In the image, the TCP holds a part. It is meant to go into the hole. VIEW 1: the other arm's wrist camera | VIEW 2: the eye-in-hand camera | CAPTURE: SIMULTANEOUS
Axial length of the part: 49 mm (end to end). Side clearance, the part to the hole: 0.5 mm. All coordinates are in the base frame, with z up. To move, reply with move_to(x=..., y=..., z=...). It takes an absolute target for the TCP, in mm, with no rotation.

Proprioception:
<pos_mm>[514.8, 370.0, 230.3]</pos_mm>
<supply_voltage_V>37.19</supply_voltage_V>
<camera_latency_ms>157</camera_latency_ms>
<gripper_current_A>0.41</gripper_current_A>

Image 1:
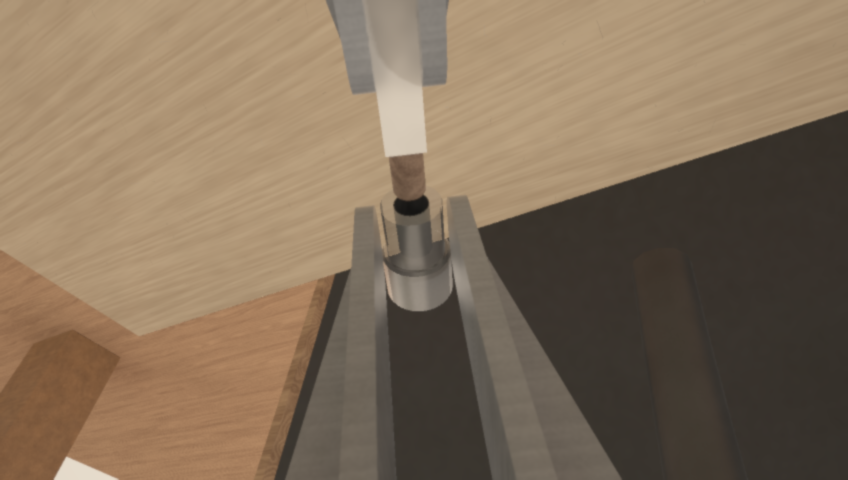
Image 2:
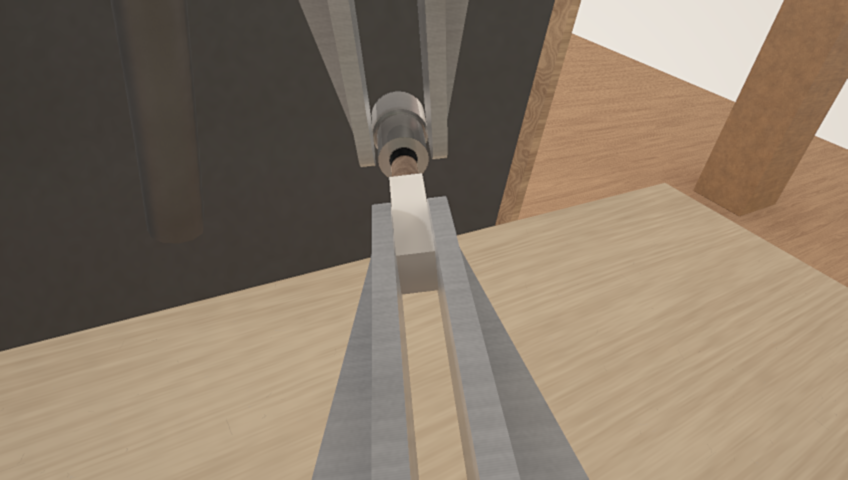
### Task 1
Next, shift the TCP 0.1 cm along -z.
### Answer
move_to(x=514.8, y=370.0, z=229.3)
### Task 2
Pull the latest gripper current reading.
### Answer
0.41 A
